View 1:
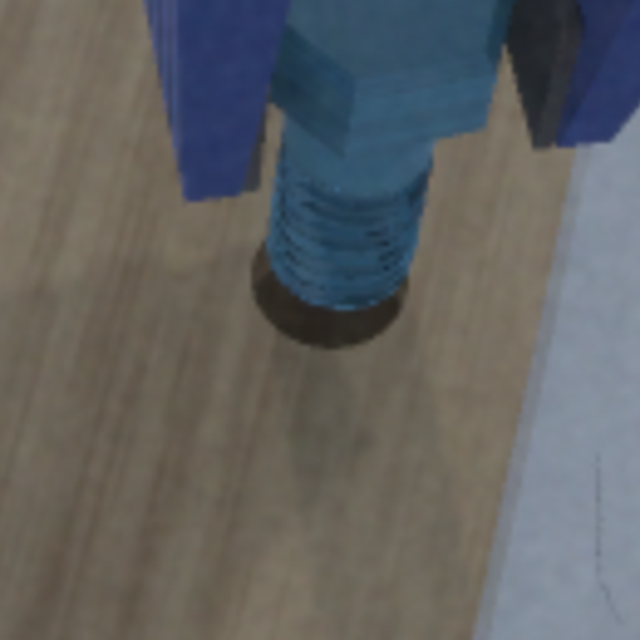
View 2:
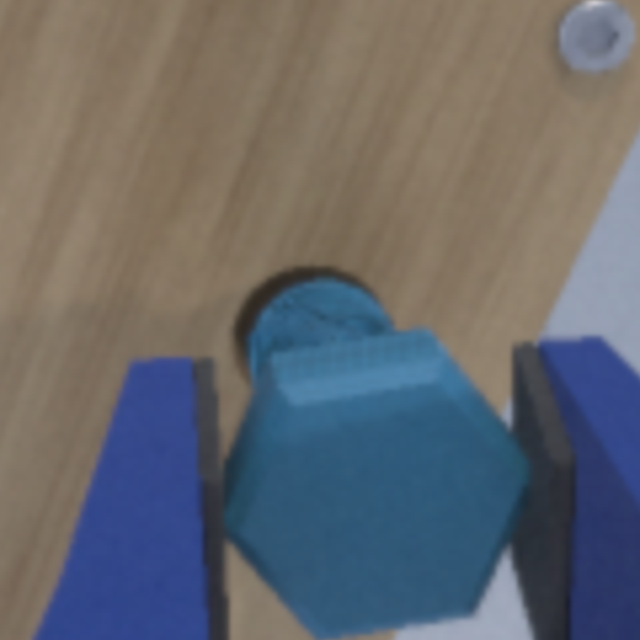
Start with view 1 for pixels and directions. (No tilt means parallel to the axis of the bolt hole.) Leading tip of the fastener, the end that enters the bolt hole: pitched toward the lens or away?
Toward the lens
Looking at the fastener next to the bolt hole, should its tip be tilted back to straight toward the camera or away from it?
Its tip should be tilted back away from the camera.
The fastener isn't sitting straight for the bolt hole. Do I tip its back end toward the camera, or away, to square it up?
Toward
